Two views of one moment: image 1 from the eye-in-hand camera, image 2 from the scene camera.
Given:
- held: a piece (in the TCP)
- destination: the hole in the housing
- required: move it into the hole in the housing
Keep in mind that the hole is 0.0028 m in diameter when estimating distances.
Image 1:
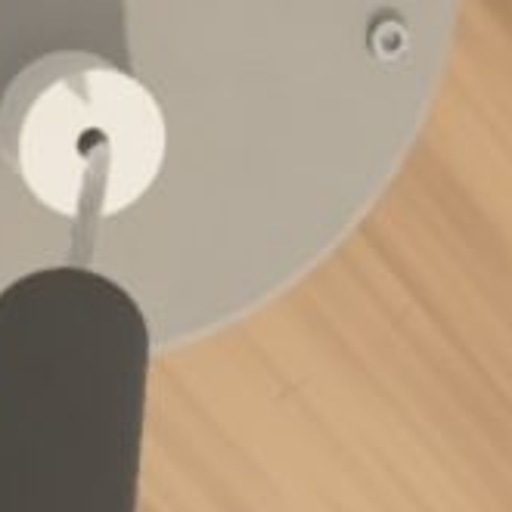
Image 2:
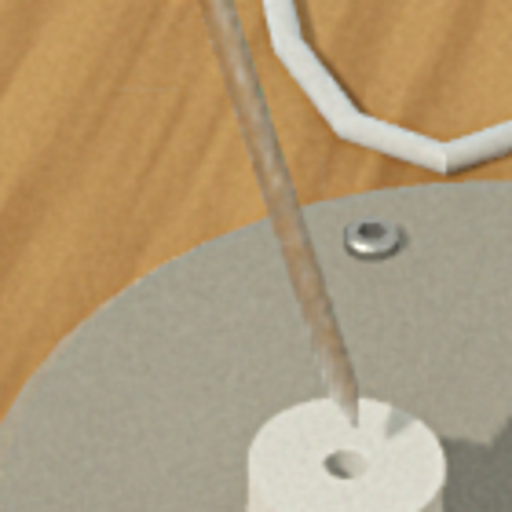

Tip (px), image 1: (101, 144)
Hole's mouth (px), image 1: (93, 143)
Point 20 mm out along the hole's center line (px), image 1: (161, 204)
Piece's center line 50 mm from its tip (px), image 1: (40, 478)
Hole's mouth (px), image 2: (346, 462)
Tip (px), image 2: (355, 427)
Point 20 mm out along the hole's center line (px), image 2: (354, 215)
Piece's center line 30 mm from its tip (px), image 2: (218, 10)
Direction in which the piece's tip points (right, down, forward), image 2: [0.28, 0.84, 0.45]
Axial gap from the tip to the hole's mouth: 2.7 mm
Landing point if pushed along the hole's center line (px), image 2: (354, 459)
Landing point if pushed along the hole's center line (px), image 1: (93, 136)
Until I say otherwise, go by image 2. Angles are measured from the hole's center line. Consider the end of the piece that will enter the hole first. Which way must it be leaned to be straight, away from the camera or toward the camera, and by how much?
Away from the camera, 10°
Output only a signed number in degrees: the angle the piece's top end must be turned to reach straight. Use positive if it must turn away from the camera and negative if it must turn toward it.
-10
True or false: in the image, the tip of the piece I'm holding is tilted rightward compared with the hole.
True
